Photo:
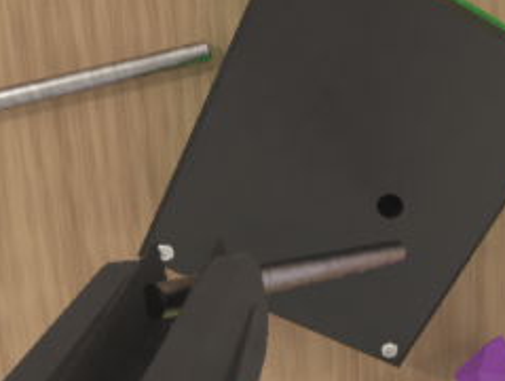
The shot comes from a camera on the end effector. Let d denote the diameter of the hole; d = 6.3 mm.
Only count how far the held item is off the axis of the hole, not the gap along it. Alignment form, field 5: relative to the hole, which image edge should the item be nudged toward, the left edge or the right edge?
Left edge
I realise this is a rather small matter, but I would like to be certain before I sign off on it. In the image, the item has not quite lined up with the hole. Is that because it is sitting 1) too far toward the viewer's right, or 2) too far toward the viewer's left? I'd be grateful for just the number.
1
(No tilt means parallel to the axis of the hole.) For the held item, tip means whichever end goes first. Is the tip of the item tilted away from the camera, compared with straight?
Yes
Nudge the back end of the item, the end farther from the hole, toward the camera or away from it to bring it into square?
Away from it
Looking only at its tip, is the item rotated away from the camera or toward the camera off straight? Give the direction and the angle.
Away from the camera, 20°
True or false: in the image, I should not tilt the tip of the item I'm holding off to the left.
False
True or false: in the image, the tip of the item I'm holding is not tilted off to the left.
True
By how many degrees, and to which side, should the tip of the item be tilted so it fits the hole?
30° to the left
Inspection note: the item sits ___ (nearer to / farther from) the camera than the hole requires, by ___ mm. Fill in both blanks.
Farther from, 3 mm
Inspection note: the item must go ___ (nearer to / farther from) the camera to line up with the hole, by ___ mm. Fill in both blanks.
Nearer to, 3 mm
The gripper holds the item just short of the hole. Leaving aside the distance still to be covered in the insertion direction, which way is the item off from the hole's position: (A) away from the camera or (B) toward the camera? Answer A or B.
A
